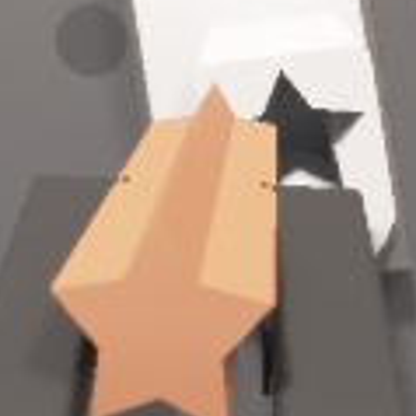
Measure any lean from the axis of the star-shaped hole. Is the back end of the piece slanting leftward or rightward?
It slants leftward.
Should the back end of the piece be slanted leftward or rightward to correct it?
It should be slanted rightward.
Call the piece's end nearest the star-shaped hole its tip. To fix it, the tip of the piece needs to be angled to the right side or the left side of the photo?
It needs to be angled to the left side.
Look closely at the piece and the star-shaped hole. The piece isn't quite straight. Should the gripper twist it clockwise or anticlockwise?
anticlockwise
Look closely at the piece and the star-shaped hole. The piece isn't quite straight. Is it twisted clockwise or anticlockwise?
clockwise
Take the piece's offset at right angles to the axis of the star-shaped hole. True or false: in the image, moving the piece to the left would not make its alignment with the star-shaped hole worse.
False
